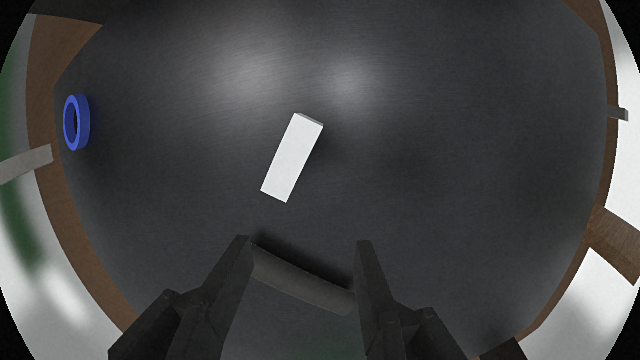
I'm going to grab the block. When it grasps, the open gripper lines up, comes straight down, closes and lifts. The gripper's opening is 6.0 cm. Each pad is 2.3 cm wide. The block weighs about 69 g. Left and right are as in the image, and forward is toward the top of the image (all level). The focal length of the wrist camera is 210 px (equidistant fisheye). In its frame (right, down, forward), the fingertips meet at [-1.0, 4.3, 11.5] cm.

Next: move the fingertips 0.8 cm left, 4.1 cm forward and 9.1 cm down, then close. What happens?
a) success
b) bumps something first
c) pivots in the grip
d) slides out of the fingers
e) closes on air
a

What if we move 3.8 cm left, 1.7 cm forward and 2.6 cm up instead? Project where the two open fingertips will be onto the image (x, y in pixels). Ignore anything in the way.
[169, 246] and [277, 263]

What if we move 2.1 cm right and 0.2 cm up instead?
[285, 256] and [389, 257]

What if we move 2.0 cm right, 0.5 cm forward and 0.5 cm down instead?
[285, 242] and [386, 243]

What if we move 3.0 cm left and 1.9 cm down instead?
[221, 231] and [304, 237]

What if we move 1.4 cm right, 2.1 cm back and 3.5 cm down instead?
[286, 246] and [364, 248]

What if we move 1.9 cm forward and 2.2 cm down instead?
[258, 207] and [352, 210]

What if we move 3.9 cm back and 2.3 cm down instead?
[268, 273] and [346, 276]

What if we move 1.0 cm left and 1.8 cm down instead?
[245, 234] and [335, 239]
